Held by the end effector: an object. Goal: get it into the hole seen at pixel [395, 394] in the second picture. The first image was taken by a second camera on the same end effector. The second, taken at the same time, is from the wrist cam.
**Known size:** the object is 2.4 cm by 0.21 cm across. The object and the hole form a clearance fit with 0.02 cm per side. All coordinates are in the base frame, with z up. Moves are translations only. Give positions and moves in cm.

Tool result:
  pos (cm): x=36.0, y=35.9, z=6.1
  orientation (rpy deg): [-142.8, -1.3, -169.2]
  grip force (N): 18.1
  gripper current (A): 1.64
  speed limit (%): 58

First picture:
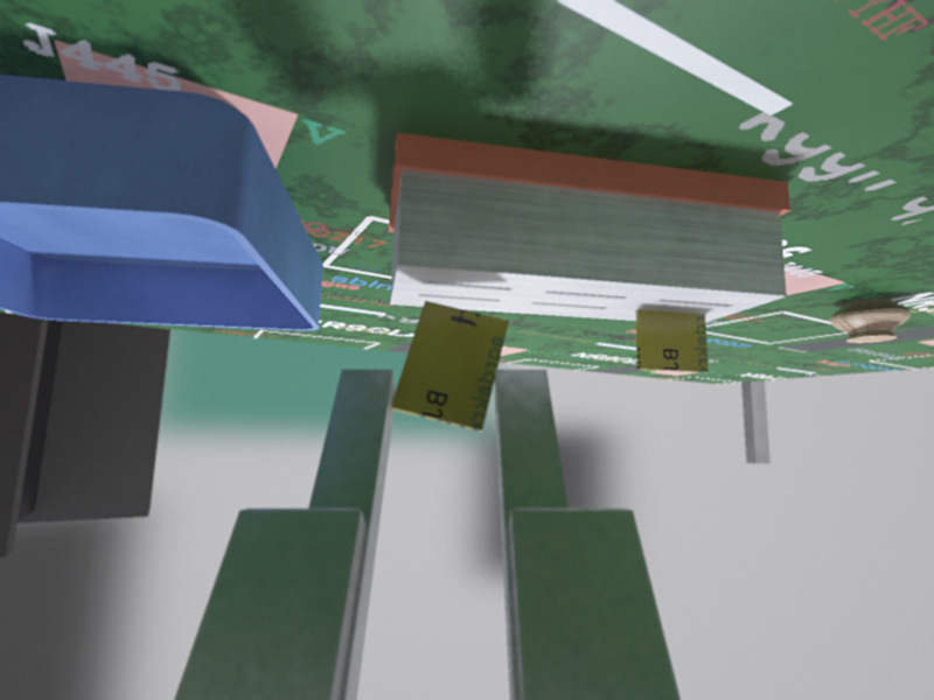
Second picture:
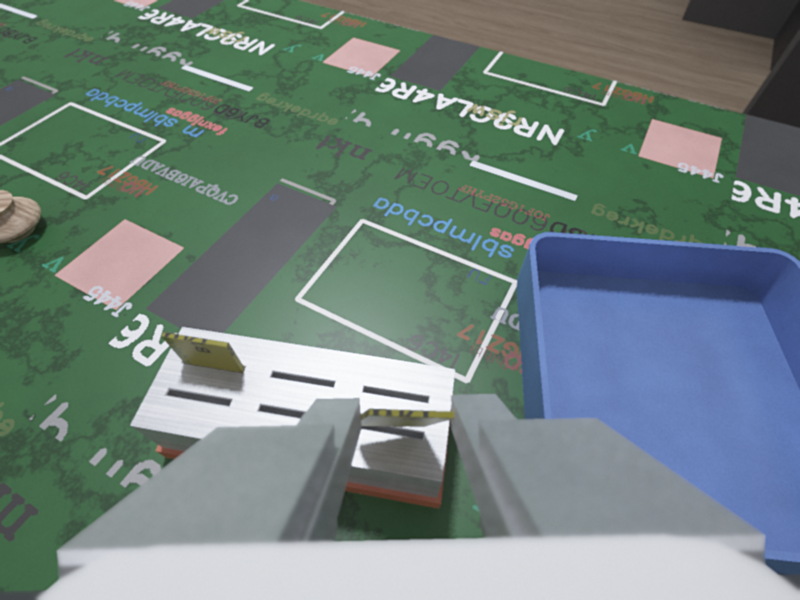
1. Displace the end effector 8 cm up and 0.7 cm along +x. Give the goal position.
x=36.7, y=35.9, z=14.1

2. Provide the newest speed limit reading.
58%
